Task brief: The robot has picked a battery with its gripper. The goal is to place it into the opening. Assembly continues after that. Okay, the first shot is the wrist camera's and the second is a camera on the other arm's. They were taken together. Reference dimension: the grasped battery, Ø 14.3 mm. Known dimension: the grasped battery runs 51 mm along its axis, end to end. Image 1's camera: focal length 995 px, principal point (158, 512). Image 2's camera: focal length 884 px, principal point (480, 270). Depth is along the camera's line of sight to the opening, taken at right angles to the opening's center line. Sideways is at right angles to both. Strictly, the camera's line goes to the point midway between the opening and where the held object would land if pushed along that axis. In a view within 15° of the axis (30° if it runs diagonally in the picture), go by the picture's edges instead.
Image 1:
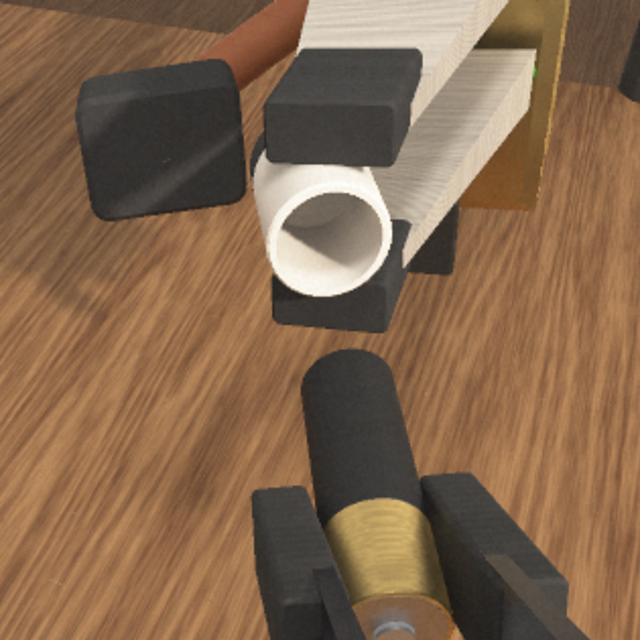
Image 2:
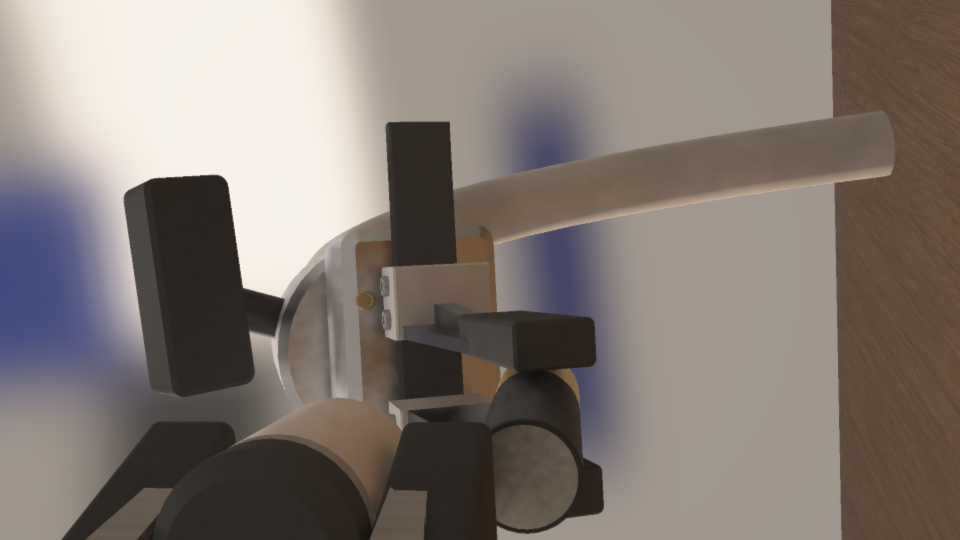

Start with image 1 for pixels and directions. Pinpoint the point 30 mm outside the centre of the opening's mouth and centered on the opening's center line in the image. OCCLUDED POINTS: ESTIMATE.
(365, 357)
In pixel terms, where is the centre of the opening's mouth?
(329, 243)
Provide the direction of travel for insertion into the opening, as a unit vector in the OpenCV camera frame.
[-0.02, -0.67, 0.74]
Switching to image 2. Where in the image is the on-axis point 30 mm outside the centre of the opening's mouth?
(391, 426)
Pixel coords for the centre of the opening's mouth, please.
(340, 475)
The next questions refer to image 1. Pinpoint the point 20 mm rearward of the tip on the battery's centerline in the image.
(362, 469)
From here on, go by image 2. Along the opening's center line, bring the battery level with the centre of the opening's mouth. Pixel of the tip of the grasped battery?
(521, 491)
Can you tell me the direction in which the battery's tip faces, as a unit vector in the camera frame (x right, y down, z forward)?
[-0.10, 0.06, -0.99]
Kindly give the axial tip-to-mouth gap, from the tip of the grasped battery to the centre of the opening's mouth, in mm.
6.7
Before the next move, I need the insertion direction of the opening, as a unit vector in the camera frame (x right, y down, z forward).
[-0.10, 0.01, -0.99]
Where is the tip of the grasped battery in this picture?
(524, 477)
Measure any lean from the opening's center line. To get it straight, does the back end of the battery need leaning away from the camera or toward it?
Away from the camera
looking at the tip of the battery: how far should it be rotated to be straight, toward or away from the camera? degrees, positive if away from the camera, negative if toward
-3°
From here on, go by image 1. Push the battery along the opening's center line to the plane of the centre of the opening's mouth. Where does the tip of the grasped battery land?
(340, 361)
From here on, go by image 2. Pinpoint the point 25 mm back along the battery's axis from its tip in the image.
(532, 427)
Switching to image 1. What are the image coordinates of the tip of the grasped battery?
(346, 385)
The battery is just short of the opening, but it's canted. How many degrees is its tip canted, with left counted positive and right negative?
-3°
